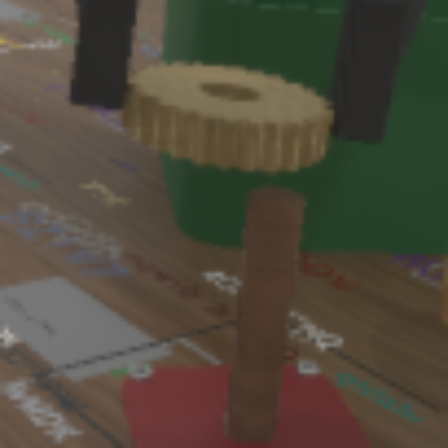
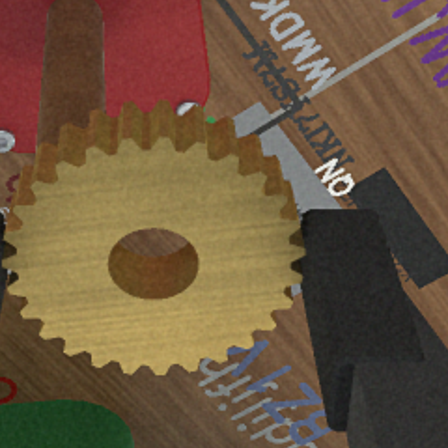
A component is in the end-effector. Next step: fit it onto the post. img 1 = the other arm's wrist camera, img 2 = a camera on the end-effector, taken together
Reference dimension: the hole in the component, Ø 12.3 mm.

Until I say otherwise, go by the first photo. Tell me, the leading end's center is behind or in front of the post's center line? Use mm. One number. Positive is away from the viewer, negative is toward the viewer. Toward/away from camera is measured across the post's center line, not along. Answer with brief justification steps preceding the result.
The first photo: leading end at (223, 135), post at (276, 197)
The second photo: leading end at (153, 222), post at (70, 175)
Let g be the gap along the axis, d the offset away from the first photo's camera, and s the offset to the right in the first photo
s ≈ -11.8 mm
In the first photo it looks 10.7 mm out along the axis: 0.94 g + 0.34 d + 0.01 s = 10.7
In the second photo it looks 6.5 mm out along the axis: 0.57 g + 0.82 d - 0.06 s = 6.5
Solving: g = 12.0 mm, d = -1.3 mm
So: -1.3
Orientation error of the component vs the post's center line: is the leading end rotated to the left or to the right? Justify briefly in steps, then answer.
Leading end at (223, 135)
10 mm back along its center line: (230, 87)
If it were straight, that would be at (227, 86)
The difference has a component of 3.0 px to the right
At about 5.16 px/mm, that's 3.0 / 5.16 = 0.6 mm
Its back end leans asin(0.6 / 10) = 3° that way, so its leading end points to the left
So: Left
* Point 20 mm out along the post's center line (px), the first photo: (287, 101)
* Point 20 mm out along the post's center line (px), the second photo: (68, 261)
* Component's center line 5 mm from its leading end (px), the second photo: (153, 245)
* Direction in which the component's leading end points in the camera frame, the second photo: [0.00, -0.47, 0.89]
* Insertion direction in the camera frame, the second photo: [-0.06, -0.47, 0.88]
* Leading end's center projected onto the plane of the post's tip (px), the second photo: (148, 174)
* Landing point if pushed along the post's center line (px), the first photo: (217, 193)
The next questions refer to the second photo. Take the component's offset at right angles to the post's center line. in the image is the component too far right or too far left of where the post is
too far right
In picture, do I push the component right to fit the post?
No
